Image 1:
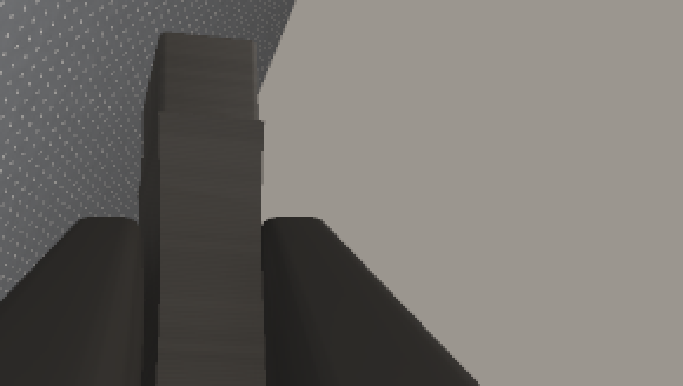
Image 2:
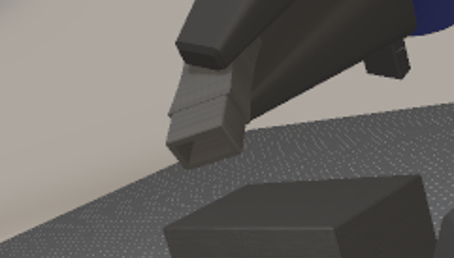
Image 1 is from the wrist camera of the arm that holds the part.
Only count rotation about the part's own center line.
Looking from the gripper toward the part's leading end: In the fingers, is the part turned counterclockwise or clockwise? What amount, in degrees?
Clockwise, 10 deg
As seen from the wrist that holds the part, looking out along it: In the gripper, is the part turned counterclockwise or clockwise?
Clockwise
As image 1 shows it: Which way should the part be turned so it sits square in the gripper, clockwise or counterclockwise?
Counterclockwise
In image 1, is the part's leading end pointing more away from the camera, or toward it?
Away
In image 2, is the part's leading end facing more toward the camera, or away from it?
Toward
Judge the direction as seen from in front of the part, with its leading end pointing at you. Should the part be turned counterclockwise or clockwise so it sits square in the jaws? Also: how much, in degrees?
Clockwise, 10 deg
